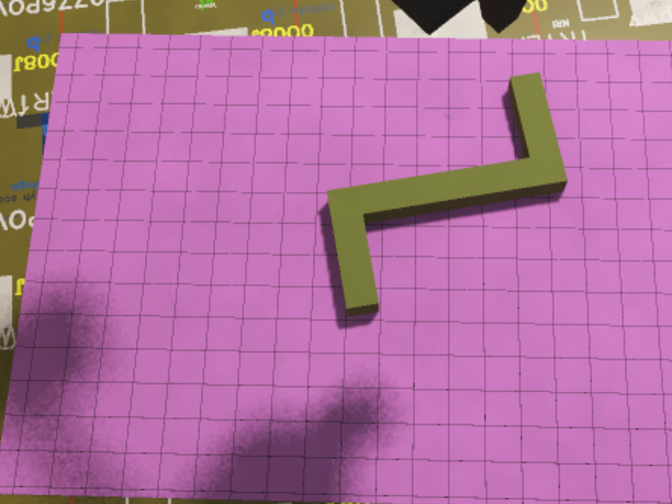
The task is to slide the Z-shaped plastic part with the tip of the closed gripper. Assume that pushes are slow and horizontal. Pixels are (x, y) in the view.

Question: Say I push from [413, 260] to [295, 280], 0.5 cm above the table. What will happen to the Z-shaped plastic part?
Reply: It slides, and turns clockwise by about 15° (seen from above).
